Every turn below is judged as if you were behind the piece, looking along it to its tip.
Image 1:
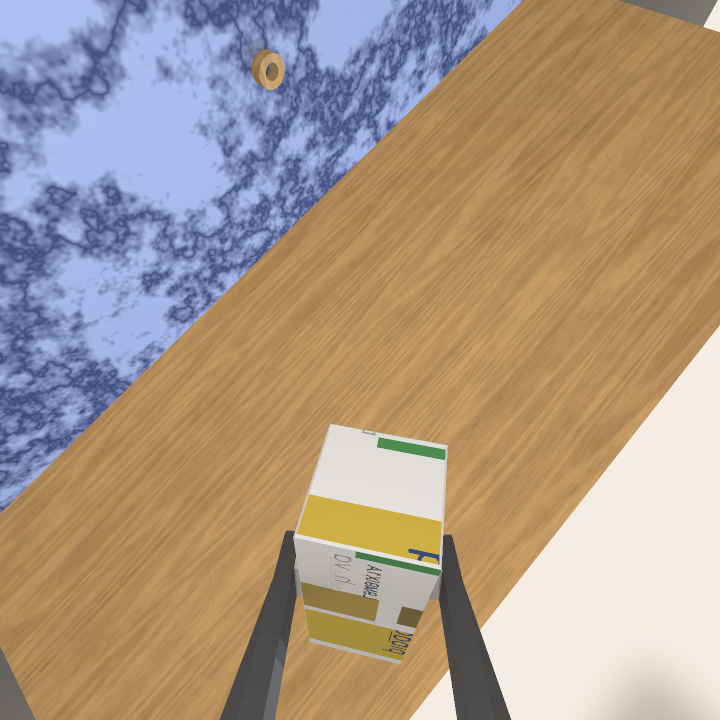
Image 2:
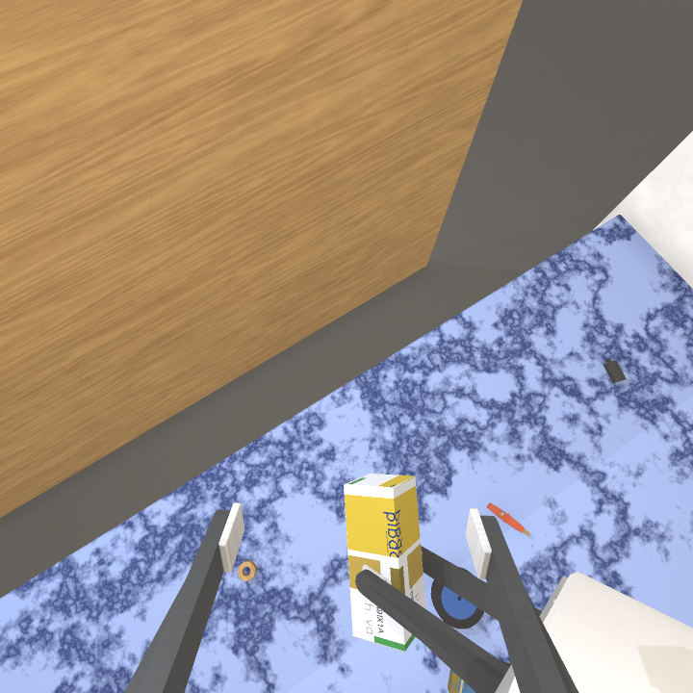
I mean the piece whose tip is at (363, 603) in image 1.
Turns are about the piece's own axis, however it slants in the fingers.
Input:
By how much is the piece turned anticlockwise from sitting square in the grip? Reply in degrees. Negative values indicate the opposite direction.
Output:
-10
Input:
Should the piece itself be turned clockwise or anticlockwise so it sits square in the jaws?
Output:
anticlockwise
